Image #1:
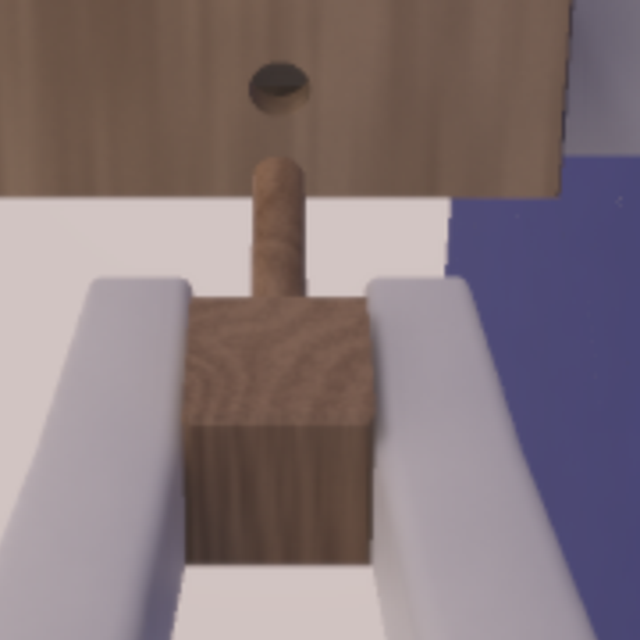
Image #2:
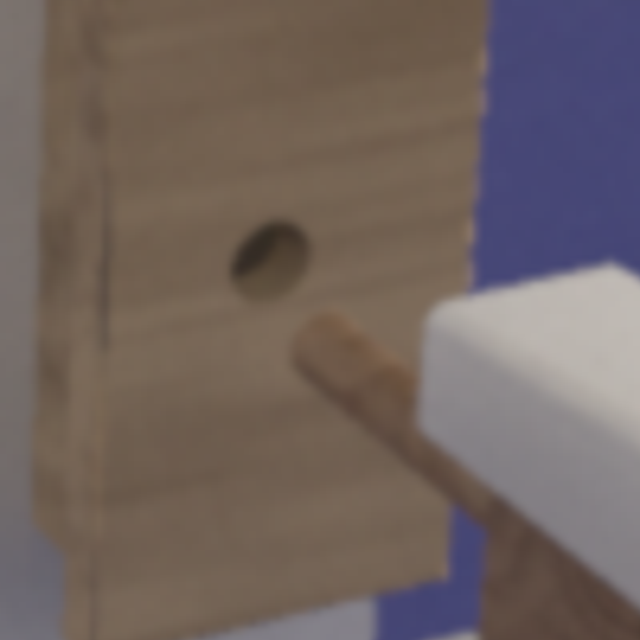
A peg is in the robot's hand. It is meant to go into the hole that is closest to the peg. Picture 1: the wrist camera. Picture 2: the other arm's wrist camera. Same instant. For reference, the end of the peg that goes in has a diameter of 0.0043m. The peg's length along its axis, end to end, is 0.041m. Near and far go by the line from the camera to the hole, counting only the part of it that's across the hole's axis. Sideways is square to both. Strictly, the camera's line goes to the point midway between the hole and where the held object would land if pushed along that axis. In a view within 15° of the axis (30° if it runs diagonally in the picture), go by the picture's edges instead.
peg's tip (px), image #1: (278, 178)
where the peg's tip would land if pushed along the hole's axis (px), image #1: (278, 116)
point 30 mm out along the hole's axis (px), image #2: (551, 489)
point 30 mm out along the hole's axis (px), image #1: (279, 282)
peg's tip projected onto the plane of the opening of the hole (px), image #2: (231, 269)
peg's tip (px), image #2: (323, 345)
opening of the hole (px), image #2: (271, 262)
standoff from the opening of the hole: 10.6 mm
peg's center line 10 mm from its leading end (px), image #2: (415, 421)
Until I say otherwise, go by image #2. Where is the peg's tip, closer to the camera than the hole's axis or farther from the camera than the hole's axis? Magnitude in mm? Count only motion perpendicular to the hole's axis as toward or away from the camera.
2.0 mm closer
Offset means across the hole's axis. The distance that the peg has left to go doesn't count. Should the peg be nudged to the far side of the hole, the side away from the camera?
Yes
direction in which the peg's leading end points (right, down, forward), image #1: [0.00, -0.44, 0.90]
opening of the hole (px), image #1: (279, 89)
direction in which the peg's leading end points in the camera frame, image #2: [-0.42, -0.39, 0.82]
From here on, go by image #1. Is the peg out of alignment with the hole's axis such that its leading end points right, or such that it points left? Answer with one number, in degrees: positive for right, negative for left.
0
